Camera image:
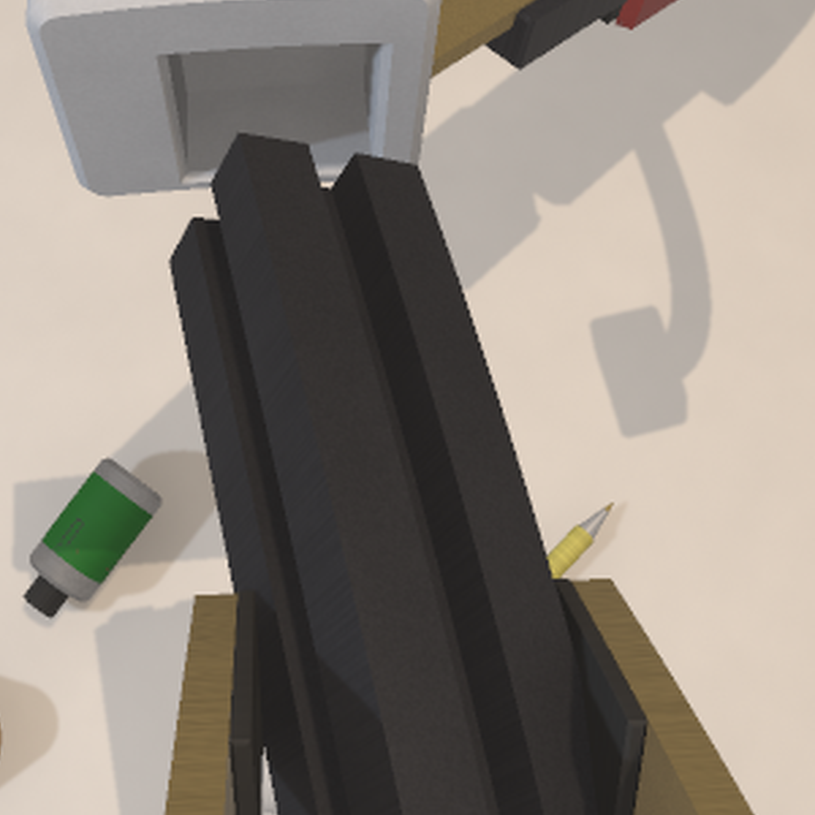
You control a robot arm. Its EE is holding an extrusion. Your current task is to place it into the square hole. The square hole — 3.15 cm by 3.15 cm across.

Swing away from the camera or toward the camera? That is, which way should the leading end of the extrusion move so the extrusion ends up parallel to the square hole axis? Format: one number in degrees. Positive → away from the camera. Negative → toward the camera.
-6
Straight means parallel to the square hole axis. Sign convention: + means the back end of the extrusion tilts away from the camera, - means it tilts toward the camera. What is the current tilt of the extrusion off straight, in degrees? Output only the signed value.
-6
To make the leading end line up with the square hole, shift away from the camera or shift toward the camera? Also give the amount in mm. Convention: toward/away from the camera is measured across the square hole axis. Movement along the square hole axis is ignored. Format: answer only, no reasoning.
toward, 5.7 mm
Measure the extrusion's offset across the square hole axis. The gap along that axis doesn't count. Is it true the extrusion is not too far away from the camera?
No
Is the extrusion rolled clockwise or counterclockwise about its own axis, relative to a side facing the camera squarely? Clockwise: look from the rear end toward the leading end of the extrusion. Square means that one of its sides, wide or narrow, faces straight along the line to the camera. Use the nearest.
clockwise
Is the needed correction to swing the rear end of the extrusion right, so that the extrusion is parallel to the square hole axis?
no
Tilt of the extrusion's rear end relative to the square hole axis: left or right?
right
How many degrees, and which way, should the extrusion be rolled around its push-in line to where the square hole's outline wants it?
26° counterclockwise.
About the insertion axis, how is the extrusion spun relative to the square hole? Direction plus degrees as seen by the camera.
CW 26°
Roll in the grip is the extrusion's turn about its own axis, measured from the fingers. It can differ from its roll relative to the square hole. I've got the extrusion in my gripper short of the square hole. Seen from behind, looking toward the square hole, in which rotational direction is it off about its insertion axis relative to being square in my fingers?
Clockwise
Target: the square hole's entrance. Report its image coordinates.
(277,116)
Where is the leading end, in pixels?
(290,211)
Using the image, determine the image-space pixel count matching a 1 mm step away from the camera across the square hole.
3.8
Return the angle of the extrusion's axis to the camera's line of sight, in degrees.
51°
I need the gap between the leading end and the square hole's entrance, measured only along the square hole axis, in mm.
15.2 mm
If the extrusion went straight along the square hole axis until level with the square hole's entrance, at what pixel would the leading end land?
(285,137)
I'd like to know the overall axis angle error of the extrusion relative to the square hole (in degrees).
11°
